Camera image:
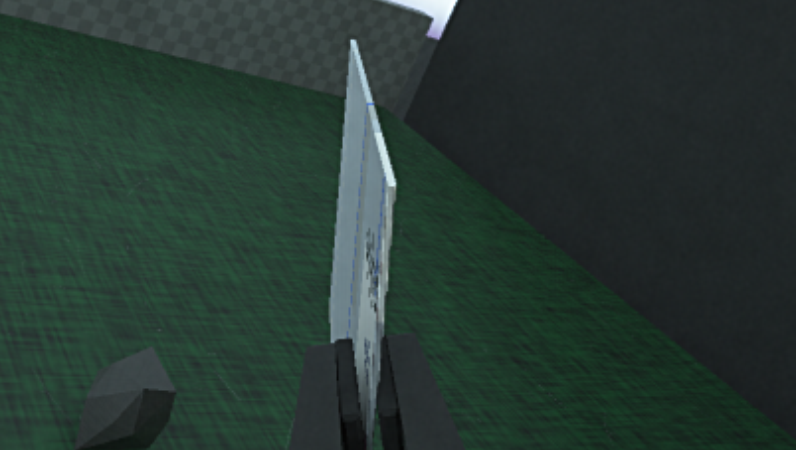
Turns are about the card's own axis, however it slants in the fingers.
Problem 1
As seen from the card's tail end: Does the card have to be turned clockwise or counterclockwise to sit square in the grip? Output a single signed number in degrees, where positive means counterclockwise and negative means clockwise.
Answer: 11

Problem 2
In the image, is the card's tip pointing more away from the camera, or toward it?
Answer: away
